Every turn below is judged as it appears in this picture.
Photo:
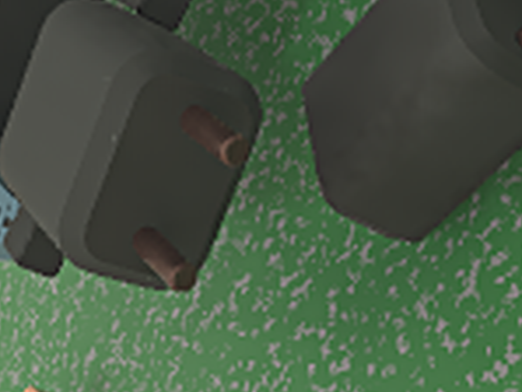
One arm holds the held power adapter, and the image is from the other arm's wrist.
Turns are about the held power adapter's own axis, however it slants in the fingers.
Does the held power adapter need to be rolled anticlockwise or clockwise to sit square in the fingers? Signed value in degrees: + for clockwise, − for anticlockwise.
5

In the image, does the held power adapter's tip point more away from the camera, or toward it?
toward

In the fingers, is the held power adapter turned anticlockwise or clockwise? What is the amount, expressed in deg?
5° anticlockwise
